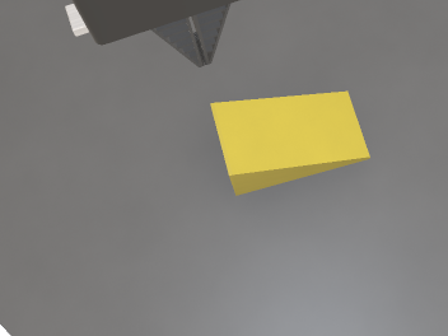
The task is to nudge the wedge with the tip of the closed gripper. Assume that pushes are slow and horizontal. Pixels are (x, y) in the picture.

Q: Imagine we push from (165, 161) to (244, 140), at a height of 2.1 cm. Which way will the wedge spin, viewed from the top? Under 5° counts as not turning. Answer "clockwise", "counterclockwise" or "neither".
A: neither
